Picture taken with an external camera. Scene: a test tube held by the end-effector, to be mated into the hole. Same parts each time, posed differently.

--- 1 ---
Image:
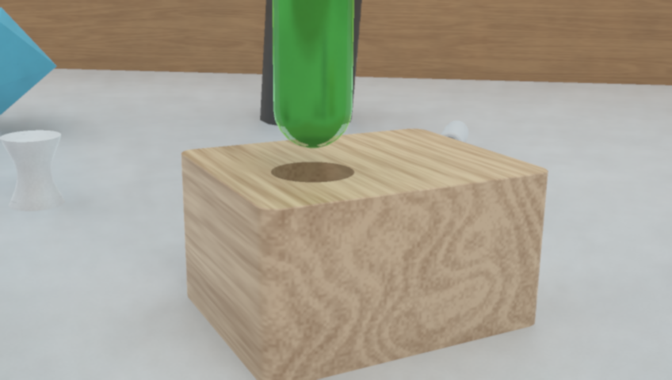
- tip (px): (312, 146)
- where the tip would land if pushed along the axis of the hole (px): (312, 171)
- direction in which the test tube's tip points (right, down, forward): [-0.01, 0.96, 0.27]

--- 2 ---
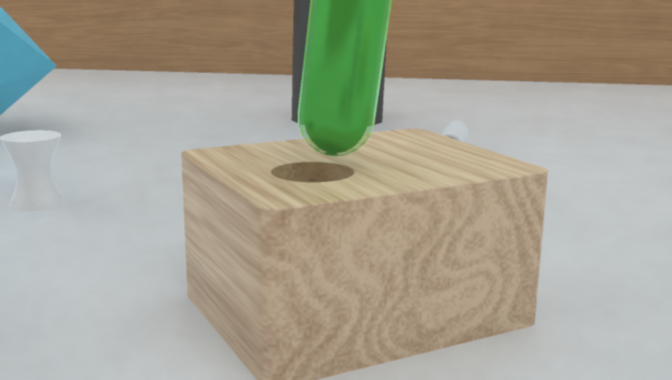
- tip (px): (331, 154)
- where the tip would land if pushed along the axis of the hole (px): (331, 168)
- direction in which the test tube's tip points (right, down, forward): [-0.13, 0.95, 0.29]

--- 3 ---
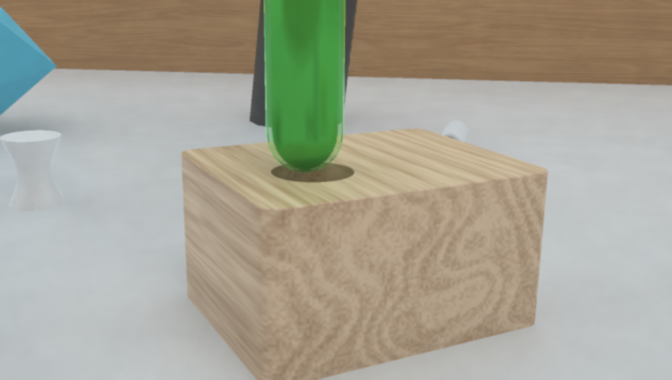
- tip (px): (305, 170)
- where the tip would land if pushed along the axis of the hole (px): (305, 171)
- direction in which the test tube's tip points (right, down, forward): [-0.01, 0.96, 0.27]
